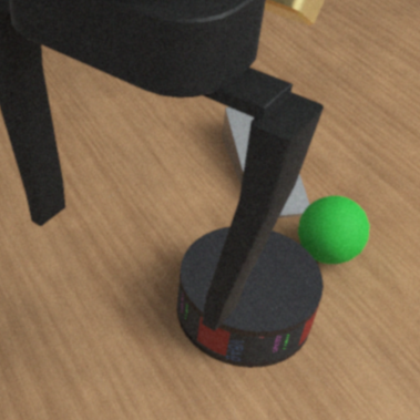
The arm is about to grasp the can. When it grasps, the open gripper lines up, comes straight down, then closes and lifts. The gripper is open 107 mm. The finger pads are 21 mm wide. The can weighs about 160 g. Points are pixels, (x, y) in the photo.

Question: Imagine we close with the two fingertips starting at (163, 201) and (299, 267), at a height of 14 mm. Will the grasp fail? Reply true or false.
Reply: true
